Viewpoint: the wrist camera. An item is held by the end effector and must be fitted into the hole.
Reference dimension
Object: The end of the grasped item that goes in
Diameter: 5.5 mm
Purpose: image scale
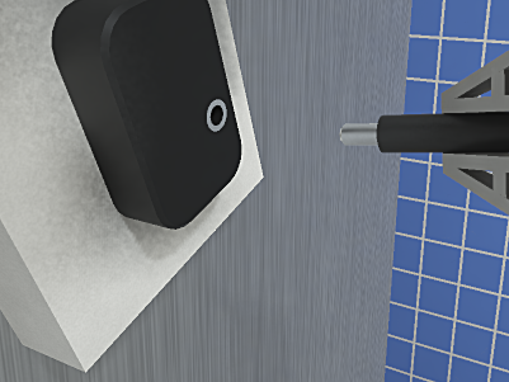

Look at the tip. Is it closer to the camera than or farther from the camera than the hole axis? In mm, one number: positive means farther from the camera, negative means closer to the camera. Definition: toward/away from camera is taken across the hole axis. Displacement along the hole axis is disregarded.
0
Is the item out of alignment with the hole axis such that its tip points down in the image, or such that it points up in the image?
Down
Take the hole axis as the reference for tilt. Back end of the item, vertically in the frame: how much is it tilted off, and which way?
8.8°, up
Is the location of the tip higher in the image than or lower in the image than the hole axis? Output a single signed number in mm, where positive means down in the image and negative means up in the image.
0
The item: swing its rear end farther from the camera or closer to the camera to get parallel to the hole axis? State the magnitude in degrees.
Farther, 0.9 deg
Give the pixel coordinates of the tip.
(342,134)
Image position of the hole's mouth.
(216,115)
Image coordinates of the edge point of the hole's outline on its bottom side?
(215,125)
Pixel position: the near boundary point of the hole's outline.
(210,114)
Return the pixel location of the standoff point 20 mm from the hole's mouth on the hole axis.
(276,124)
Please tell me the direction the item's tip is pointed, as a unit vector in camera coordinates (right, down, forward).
[-0.91, 0.01, 0.42]
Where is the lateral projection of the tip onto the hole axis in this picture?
(343,134)
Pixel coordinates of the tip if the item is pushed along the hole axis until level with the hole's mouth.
(216,115)
